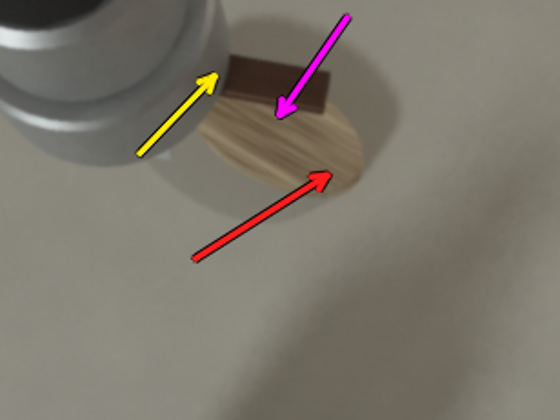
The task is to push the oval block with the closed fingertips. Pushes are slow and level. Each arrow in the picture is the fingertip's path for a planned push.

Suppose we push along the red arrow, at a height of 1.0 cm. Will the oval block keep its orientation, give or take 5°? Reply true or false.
false

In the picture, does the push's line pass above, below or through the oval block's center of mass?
Below it

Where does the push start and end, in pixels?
From (195, 258) to (327, 175)
